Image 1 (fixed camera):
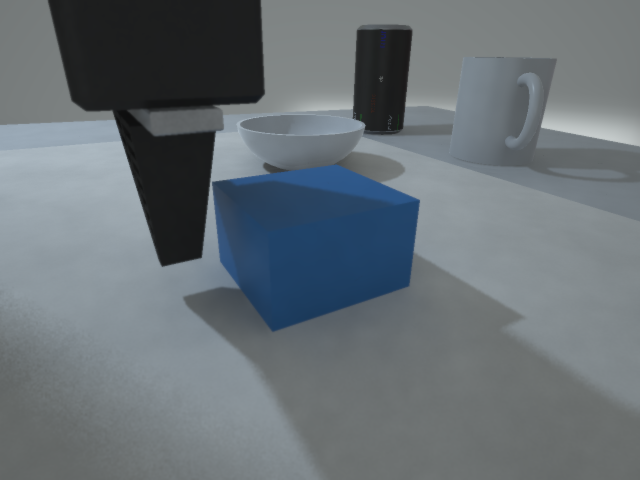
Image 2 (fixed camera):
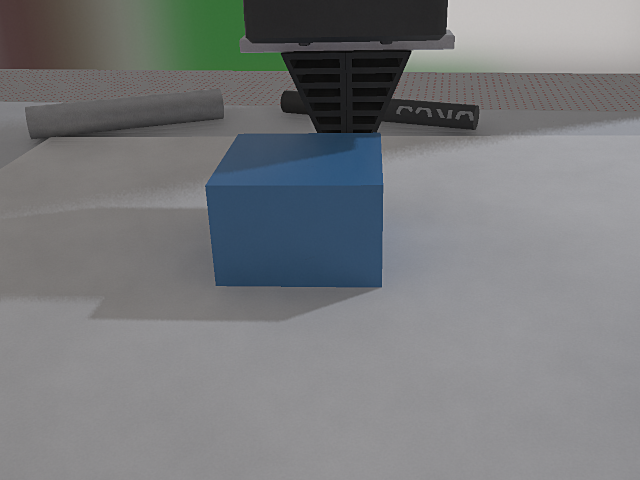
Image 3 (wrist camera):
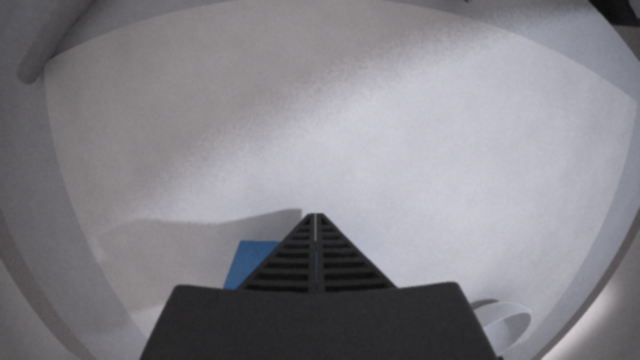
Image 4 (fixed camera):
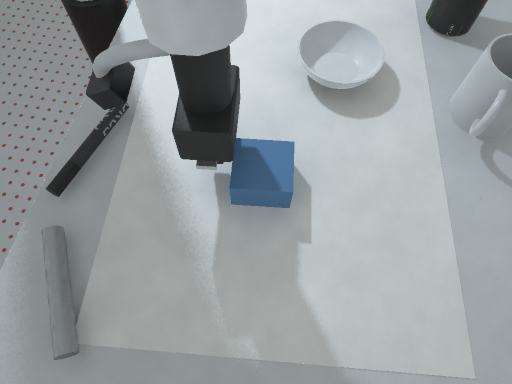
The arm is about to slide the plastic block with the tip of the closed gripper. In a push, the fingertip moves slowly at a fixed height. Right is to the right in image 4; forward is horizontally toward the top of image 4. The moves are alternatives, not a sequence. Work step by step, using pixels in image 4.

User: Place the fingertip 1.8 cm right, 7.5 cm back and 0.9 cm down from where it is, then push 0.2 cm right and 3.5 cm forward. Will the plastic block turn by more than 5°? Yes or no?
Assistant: Center of mass: [262, 173]
Path: [230, 224] to [233, 195]
Looking along the push, its line passes 3.1 cm left of the center of mass.
Pushing on the left turns it clockwise.
Answer: Yes

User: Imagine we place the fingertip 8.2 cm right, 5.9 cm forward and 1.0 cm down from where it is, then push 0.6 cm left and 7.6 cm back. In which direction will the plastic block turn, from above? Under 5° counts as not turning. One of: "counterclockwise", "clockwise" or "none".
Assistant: Center of mass: [262, 173]
Path: [285, 124] to [282, 178]
Looking along the push, its line passes 2.3 cm left of the center of mass.
Pushing on the left turns it clockwise.
Answer: clockwise
